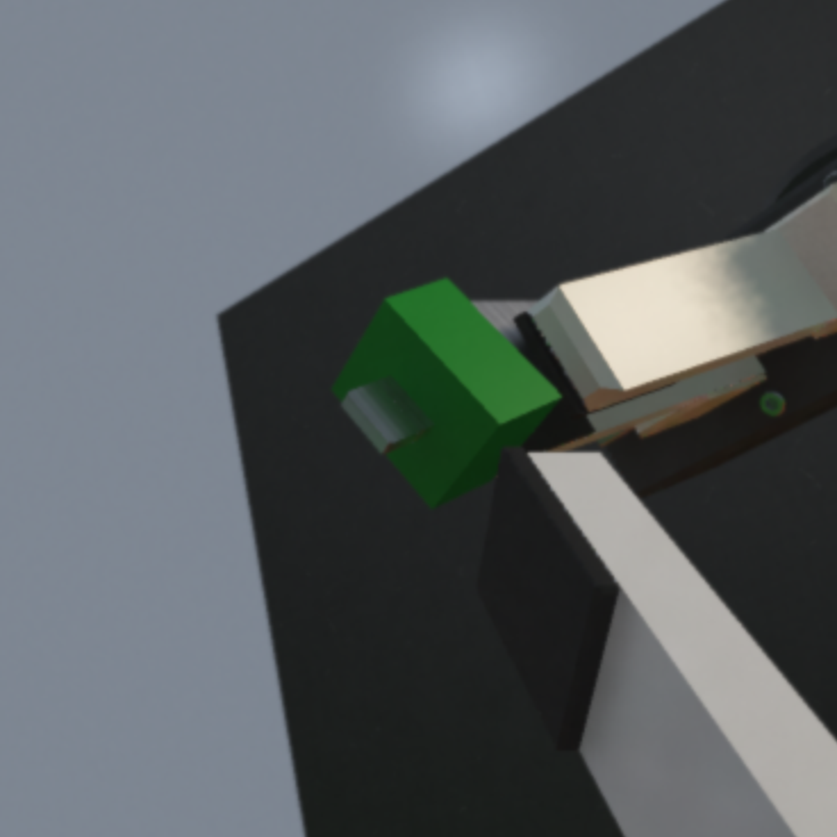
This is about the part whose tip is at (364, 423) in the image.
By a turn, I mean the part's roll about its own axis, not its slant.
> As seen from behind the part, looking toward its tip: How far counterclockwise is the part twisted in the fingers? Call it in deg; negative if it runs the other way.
-13.0
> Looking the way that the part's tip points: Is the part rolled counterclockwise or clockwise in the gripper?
clockwise
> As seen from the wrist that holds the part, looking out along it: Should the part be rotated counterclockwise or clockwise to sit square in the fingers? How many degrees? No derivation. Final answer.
13.0° counterclockwise
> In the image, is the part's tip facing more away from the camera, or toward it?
toward
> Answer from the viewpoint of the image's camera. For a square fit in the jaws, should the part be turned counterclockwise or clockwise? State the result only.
clockwise
